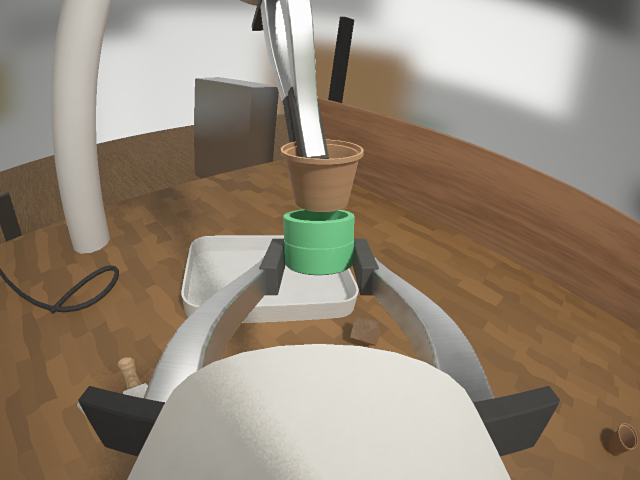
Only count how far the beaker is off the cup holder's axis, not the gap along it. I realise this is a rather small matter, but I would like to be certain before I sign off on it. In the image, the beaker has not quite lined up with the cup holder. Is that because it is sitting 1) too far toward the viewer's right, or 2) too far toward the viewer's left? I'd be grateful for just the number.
1

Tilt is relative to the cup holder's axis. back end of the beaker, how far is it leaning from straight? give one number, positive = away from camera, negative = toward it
-14°

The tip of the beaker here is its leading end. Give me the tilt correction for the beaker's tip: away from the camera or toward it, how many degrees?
Toward the camera, 14°
